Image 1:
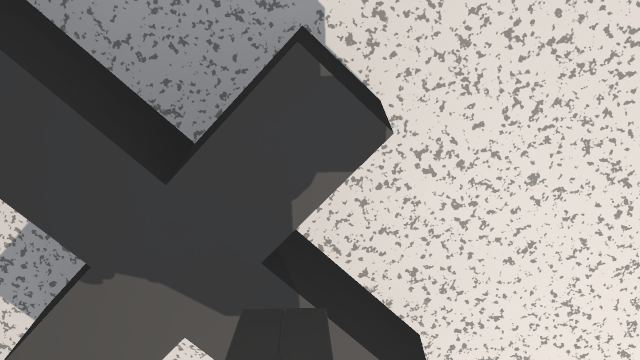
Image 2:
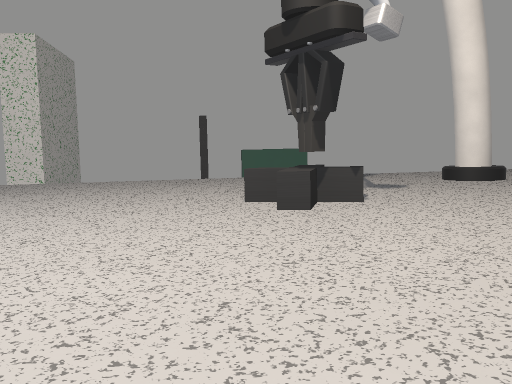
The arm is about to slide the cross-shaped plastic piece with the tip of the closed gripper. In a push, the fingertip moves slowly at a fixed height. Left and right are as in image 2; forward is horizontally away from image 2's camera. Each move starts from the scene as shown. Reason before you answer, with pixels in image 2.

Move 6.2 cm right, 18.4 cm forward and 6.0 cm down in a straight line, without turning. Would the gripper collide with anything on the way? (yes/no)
Path of the gripper's tip: [311, 151] to [342, 194]
Height above the table: 5.0 cm to -0.9 cm
After 5.5 cm, a finger hits the cross-shaped plastic piece at [320, 166].
Answer: yes

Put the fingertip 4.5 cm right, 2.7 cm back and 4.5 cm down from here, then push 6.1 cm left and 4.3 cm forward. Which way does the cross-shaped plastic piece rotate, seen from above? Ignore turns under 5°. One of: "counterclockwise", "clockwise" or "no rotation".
Center of mass: [304, 184]
Path: [365, 199] to [294, 196]
Looking along the push, its line passes 1.8 cm left of the center of mass.
Pushing on the left turns it clockwise.
Answer: clockwise

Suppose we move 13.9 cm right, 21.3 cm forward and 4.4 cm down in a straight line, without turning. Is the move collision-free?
Path of the gripper's tip: [311, 151] to [392, 180]
Height above the table: 5.0 cm to 0.6 cm
Nothing is in the way.
Answer: Yes.
